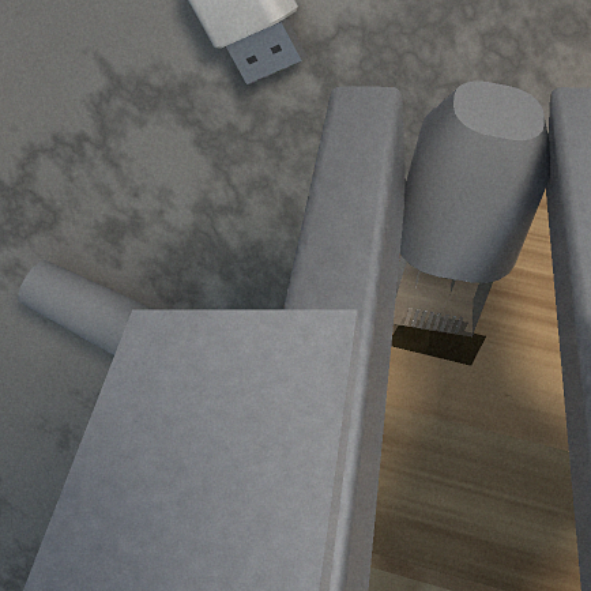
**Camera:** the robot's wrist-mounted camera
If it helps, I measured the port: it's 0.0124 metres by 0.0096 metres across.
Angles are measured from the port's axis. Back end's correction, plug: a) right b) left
b
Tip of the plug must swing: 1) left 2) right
2
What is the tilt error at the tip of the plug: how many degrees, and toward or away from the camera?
16.4° away from the camera
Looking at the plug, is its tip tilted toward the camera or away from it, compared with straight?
away
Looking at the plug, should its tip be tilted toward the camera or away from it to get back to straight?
toward
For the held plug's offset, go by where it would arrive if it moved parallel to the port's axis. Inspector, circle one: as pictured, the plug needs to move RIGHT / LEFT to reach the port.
Right
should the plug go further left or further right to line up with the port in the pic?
further right
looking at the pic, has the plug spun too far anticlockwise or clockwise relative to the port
anticlockwise
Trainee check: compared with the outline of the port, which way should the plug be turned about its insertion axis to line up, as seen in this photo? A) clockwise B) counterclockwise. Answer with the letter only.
A
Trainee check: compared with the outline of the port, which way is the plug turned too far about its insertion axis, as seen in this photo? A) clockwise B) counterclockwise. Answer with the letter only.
B
